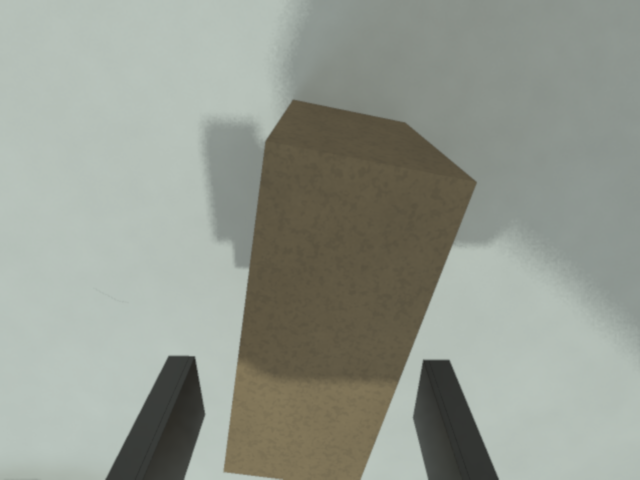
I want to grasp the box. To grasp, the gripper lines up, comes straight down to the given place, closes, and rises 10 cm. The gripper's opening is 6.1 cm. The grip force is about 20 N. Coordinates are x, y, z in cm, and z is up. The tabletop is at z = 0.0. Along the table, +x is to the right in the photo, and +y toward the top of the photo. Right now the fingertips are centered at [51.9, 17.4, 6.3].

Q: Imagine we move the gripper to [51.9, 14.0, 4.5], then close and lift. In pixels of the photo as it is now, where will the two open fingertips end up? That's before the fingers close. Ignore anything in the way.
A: [228, 416] and [395, 418]

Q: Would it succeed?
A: Yes
